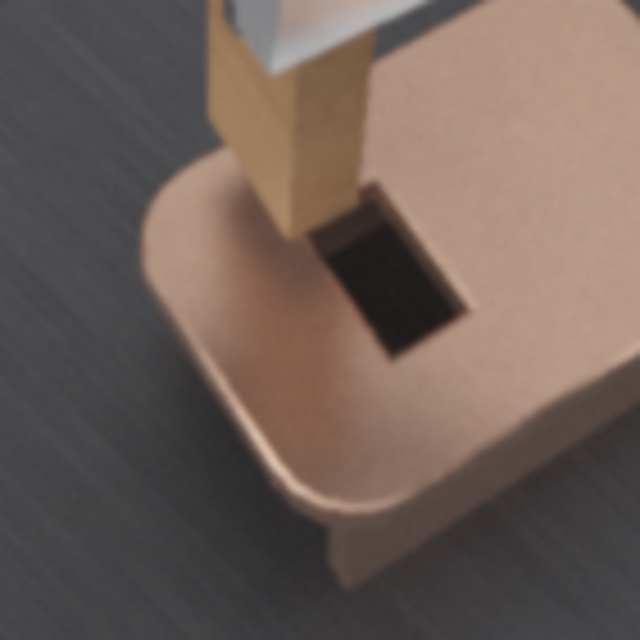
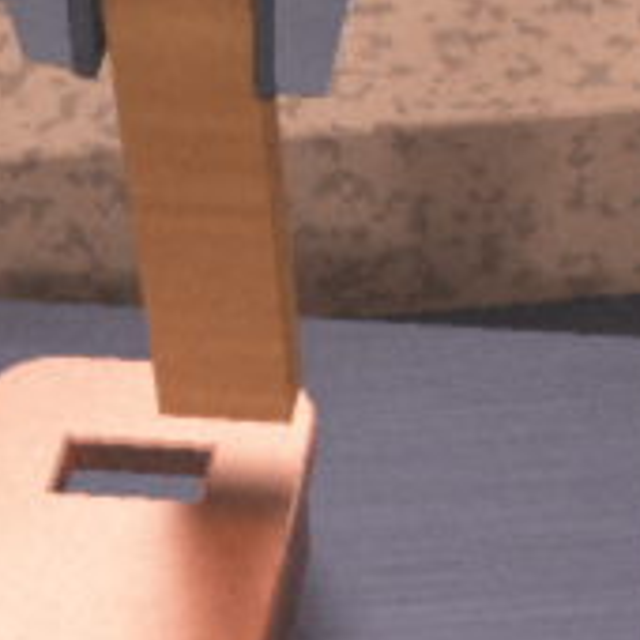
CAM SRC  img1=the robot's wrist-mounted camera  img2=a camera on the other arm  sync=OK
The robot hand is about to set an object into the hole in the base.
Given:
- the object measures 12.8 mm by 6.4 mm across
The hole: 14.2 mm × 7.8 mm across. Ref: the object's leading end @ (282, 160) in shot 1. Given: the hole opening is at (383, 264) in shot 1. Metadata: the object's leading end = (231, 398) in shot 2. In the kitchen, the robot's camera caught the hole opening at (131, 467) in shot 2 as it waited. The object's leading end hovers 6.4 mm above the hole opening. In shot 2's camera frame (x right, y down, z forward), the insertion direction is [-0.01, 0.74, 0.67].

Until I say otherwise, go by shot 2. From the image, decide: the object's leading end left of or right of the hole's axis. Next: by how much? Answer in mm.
Right, 10.1 mm
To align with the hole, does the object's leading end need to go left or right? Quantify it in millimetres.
Left, 10.1 mm
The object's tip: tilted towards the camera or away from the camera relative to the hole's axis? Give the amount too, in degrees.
Away, 0.7°
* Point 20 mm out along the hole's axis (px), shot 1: (391, 147)
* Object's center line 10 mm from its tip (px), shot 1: (285, 100)
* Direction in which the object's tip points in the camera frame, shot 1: [-0.08, 0.57, 0.82]
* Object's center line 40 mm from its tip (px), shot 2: (191, 47)
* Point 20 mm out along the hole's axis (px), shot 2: (112, 304)
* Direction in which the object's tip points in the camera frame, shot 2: [0.00, 0.73, 0.68]
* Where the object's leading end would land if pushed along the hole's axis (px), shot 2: (235, 449)
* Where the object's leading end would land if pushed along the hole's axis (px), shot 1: (283, 197)
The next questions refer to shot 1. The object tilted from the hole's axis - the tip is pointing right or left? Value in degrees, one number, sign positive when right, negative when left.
-1.4
